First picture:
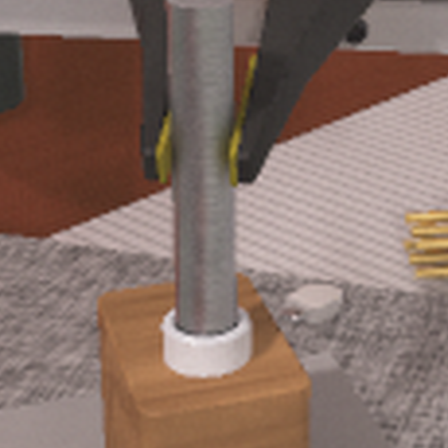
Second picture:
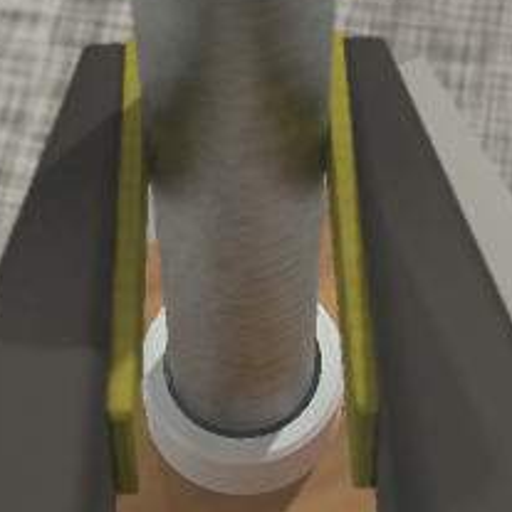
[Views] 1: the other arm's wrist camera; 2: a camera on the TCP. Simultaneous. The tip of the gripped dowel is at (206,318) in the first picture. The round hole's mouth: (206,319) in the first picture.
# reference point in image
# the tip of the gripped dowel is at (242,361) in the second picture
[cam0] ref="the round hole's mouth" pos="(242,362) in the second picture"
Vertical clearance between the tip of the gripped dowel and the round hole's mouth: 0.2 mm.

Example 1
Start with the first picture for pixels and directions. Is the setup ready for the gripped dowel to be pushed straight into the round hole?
Yes. It's lined up and straight, so push it straight in.
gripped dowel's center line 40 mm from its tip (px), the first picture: (201,56)
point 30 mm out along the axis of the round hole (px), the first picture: (202,126)
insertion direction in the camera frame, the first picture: [-0.05, 0.93, 0.37]
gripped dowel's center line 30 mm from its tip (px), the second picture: (235,107)
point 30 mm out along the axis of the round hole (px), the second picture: (235,108)
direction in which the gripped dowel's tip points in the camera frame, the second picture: [0.01, 0.58, 0.81]
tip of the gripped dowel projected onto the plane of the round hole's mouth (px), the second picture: (242,362)
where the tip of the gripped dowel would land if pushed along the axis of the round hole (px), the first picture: (206,319)
